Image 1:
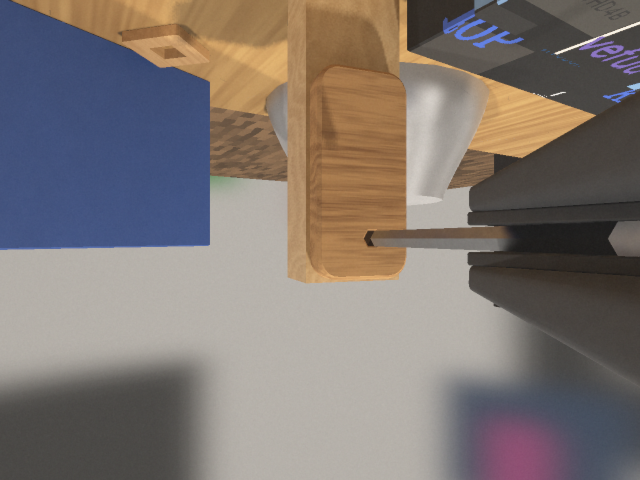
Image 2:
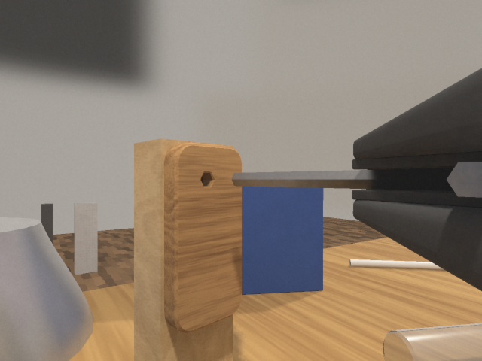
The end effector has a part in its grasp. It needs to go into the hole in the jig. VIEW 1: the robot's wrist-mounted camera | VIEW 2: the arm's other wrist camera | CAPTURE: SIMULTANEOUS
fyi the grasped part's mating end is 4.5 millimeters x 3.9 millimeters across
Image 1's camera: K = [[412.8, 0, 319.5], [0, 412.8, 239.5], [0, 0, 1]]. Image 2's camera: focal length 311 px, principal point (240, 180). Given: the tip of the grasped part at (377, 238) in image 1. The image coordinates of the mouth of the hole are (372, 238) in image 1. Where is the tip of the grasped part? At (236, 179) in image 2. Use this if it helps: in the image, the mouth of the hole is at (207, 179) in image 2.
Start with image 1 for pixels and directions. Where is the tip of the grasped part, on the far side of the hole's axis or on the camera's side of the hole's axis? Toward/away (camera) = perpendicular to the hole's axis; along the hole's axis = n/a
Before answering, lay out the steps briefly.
Image 1: tip at (377, 238), hole at (372, 238)
Image 2: tip at (236, 179), hole at (207, 179)
Let g be the gap along the axis, d the offset away from image 1's camera, and s the offset downward in image 1
s ≈ 0.1 mm
In image 1 it looks 1.4 mm out along the axis: 0.47 g + 0.88 d = 1.4
In image 2 it looks 8.6 mm out along the axis: 0.61 g - 0.79 d = 8.6
Solving: g = 9.6 mm, d = -3.5 mm
Answer: camera's side
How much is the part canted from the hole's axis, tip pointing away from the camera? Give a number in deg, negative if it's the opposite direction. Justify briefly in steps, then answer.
Tip at (377, 238)
50 mm back along its center line: (555, 238)
If it were straight, that would be at (555, 238)
The difference has a component of 0.0 px towards the camera
At about 5.4 px/mm, that's 0.0 / 5.4 = 0.0 mm
Its tail end leans asin(0.0 / 50) = 0° that way
Answer: 0
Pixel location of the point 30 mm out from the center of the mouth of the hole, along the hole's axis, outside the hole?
(440, 238)
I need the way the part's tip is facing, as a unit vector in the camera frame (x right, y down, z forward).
[-0.35, 0.00, 0.94]
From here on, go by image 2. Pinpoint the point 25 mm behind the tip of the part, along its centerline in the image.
(306, 179)
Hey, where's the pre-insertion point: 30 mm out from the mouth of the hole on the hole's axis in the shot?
(282, 179)
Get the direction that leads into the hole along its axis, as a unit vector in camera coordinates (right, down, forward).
[-0.69, 0.00, 0.72]
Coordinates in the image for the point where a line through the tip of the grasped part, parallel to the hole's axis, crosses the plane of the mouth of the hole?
(216, 179)
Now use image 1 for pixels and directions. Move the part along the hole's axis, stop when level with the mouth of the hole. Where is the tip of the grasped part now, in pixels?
(361, 238)
